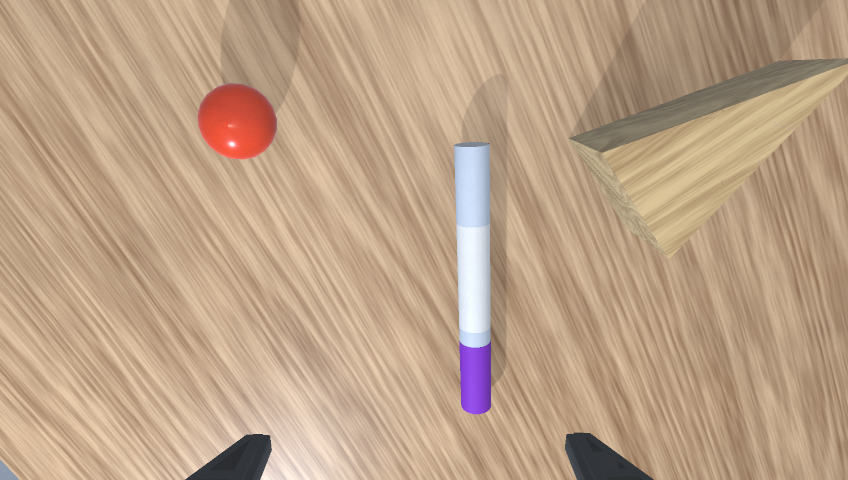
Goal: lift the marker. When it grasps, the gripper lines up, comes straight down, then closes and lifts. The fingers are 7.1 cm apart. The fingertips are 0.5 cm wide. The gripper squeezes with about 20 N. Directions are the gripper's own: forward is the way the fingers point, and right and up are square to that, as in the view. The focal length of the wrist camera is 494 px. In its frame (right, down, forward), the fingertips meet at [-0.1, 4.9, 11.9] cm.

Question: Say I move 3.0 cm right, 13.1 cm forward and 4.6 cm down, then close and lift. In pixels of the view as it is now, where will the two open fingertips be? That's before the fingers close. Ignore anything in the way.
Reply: [407, 337] and [543, 336]

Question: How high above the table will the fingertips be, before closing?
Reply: 0.5 cm

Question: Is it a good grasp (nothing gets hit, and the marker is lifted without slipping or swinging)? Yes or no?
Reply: Yes
